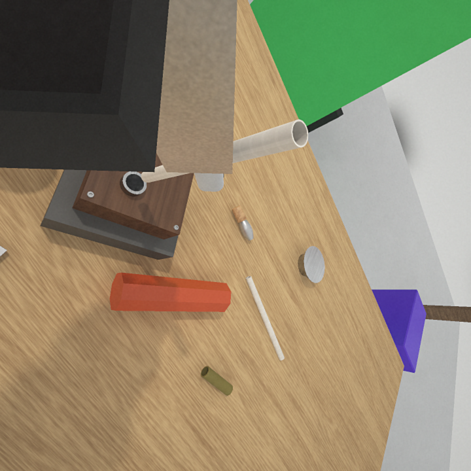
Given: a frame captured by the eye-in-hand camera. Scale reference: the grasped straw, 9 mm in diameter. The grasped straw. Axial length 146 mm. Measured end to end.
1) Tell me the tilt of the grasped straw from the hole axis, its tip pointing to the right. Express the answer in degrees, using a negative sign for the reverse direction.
1
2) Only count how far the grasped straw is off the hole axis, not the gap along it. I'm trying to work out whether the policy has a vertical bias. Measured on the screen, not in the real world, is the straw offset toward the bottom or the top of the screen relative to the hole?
Bottom
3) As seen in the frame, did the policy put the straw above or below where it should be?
Below
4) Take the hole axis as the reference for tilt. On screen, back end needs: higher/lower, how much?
Higher, 13°
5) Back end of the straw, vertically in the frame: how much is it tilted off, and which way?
13°, down
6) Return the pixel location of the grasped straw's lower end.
(146, 176)
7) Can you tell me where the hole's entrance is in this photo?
(135, 182)
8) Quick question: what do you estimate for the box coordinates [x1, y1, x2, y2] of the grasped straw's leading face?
[141, 170, 152, 182]
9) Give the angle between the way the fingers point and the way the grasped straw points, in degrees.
40
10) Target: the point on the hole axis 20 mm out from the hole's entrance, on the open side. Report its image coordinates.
(144, 175)
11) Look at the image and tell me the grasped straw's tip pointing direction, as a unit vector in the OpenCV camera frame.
[-0.63, -0.08, 0.77]
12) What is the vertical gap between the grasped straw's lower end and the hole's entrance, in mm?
27.5
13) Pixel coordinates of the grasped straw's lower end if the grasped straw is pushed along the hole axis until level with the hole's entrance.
(134, 186)
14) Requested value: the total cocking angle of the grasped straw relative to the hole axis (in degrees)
13
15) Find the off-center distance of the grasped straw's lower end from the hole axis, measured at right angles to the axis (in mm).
4.1
